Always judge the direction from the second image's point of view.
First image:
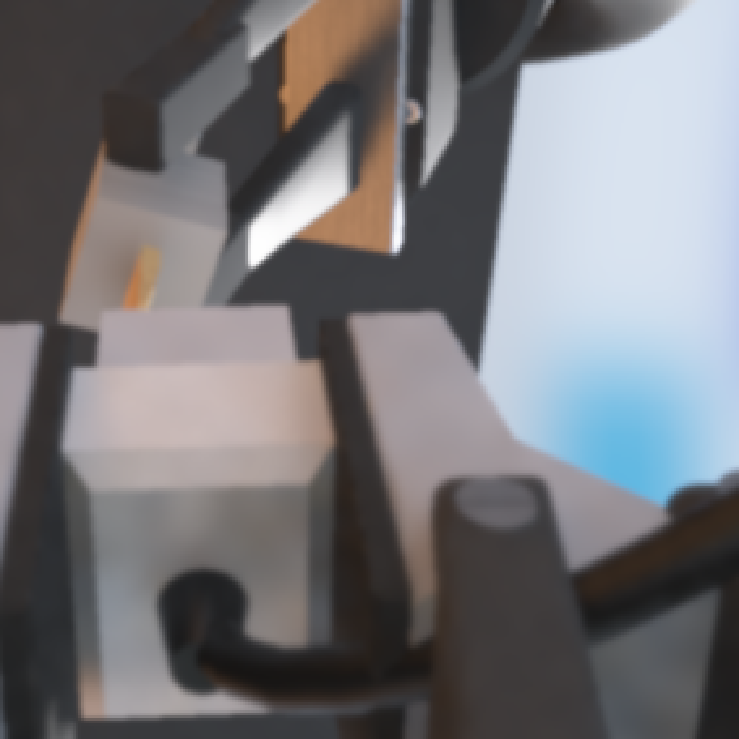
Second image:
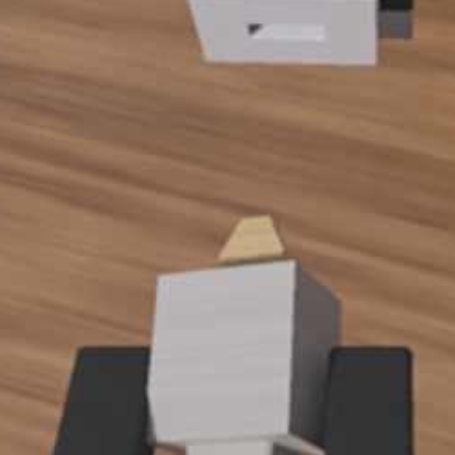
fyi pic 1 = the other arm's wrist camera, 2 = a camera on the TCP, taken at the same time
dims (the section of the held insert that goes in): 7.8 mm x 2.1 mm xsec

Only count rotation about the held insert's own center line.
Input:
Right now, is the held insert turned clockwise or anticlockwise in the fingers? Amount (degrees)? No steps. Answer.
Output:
Anticlockwise, 17.9 deg

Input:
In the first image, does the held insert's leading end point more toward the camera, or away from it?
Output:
Toward
